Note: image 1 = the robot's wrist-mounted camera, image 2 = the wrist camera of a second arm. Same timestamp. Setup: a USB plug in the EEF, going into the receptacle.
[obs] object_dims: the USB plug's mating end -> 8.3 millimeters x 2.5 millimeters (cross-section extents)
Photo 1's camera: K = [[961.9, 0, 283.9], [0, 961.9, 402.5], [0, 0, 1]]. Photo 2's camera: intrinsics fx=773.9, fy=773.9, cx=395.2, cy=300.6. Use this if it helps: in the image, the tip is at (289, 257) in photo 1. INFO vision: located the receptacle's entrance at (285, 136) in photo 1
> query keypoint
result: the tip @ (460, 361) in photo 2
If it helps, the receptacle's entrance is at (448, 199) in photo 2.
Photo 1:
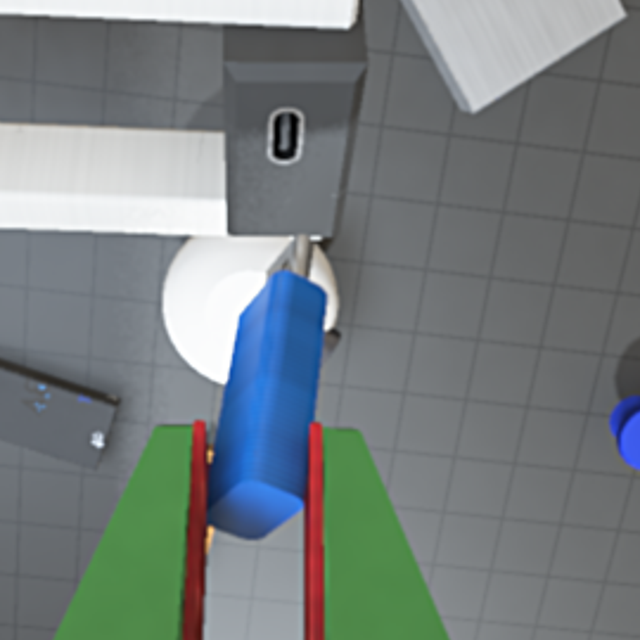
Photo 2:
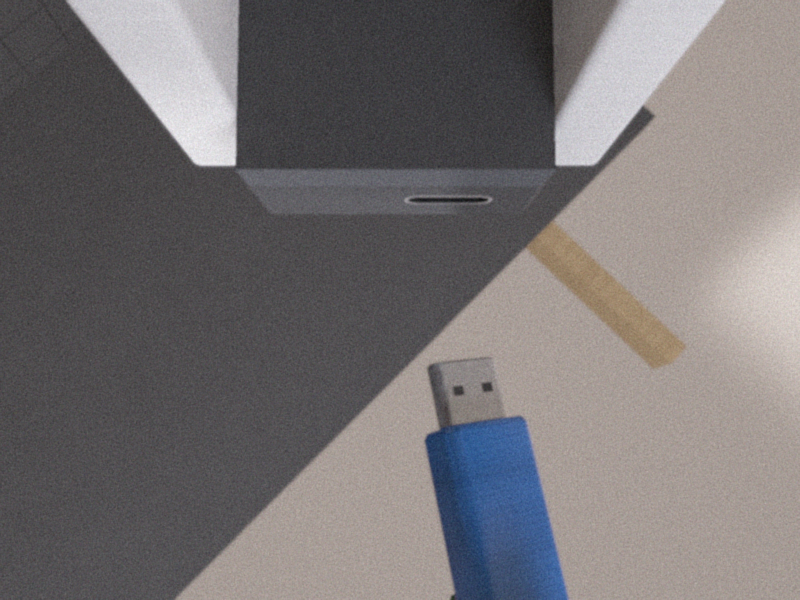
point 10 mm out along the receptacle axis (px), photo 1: (288, 205)
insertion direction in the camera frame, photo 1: [-0.04, -0.91, 0.42]
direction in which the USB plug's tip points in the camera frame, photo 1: [0.11, -0.80, 0.59]
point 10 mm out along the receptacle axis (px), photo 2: (448, 288)
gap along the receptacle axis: 18.0 mm
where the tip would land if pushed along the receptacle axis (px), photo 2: (459, 199)
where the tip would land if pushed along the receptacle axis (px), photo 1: (283, 130)
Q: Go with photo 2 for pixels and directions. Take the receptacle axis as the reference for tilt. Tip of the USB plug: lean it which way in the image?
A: Right
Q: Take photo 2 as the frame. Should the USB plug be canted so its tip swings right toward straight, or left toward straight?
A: Right
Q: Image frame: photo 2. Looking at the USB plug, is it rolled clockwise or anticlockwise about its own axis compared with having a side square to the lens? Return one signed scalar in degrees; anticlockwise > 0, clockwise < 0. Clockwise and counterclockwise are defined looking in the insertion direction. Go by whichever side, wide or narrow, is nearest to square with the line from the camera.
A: -33
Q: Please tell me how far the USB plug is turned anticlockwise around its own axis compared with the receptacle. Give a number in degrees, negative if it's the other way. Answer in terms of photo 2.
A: -27
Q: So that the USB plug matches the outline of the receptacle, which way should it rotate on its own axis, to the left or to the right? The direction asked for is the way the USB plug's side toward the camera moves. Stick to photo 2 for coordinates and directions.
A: left
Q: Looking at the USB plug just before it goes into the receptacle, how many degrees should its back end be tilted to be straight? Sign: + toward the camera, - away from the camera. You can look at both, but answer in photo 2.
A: -8°
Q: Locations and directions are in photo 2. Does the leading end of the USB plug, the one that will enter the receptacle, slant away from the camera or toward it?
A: away
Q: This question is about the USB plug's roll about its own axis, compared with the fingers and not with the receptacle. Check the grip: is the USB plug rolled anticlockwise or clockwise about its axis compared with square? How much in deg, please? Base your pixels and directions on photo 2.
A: clockwise, 28 degrees
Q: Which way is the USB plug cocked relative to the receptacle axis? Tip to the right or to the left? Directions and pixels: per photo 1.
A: right
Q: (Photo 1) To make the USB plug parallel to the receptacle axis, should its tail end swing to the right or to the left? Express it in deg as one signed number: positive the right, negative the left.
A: 8
